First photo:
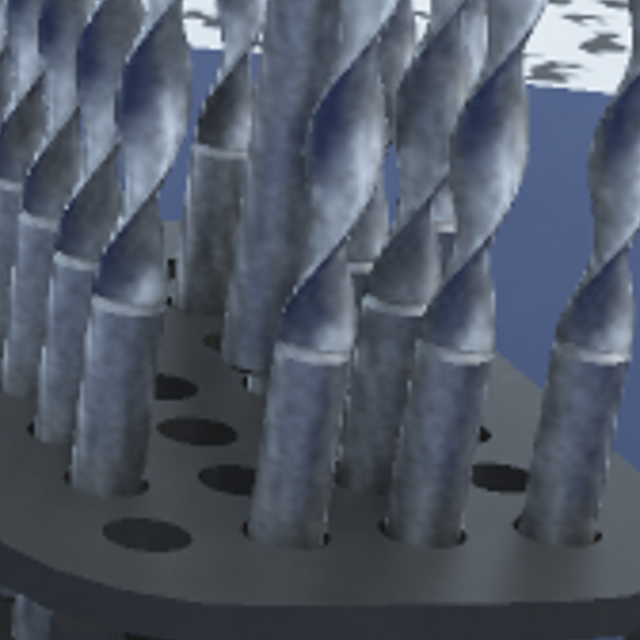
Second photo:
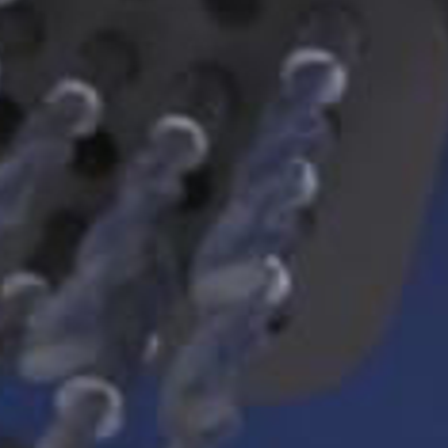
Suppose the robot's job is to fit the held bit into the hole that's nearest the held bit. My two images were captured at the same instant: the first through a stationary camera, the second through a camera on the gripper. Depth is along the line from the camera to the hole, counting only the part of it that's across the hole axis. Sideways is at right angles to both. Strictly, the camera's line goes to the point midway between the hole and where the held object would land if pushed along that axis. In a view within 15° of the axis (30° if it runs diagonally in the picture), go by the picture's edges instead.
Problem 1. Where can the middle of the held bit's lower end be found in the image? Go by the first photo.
(256, 364)

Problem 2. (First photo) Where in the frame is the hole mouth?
(240, 480)

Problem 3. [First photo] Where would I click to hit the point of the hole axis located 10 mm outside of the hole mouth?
(259, 347)

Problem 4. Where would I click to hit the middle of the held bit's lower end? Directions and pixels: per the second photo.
(164, 222)

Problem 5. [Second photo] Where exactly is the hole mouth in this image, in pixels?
(184, 183)

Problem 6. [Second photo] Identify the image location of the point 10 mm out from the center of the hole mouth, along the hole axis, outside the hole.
(160, 227)

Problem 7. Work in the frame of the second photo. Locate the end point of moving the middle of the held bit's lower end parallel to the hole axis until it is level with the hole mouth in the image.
(185, 184)

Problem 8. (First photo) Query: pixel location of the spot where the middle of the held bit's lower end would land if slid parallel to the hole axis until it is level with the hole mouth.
(239, 481)

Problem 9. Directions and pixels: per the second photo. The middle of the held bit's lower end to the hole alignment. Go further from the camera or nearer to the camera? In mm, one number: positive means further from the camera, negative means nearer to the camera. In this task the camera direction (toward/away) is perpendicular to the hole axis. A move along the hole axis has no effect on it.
0.0

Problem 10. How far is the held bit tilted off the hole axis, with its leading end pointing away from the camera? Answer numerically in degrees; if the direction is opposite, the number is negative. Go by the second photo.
-1

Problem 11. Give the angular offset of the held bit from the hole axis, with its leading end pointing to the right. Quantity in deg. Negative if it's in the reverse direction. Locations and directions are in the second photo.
-3

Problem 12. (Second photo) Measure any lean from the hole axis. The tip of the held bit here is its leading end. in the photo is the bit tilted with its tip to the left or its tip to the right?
left
